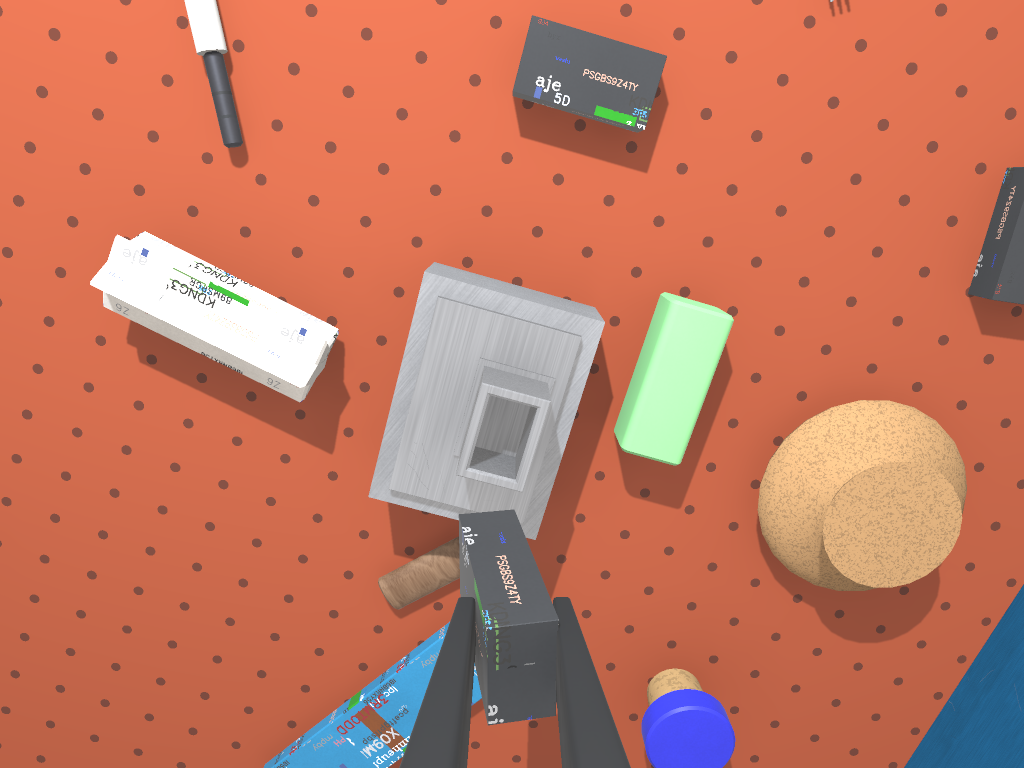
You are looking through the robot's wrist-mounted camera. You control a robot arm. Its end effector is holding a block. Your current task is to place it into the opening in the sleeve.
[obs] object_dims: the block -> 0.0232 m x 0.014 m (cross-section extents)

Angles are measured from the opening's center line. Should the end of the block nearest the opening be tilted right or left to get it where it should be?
right

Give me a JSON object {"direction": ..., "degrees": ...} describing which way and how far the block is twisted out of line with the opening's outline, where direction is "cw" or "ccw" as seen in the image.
{"direction": "ccw", "degrees": 16}

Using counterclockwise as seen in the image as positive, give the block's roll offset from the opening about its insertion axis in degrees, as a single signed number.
16

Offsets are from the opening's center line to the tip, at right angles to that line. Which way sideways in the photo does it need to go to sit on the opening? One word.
right

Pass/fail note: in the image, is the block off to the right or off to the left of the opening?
Off to the left

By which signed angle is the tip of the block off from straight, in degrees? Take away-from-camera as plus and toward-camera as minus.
-3°

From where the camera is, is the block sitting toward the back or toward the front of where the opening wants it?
back
